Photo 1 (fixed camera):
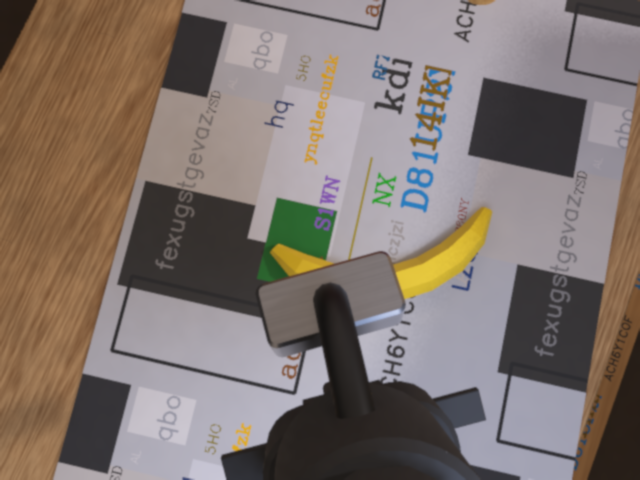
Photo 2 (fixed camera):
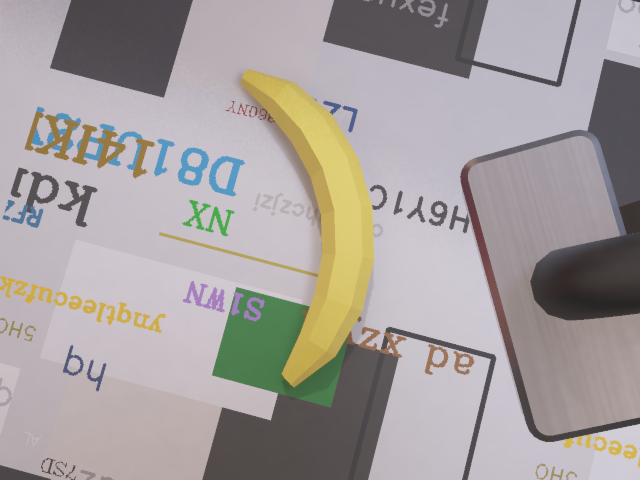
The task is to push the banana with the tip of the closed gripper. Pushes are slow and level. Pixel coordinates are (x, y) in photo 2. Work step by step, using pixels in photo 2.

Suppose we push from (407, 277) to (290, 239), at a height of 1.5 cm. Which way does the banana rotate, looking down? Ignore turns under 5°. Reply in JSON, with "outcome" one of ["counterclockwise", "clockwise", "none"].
Center of mass: (326, 214)
Looking along the push, its line passes 2.2 cm left of the center of mass.
Pushing on the left turns it clockwise.
Answer: {"outcome": "clockwise"}
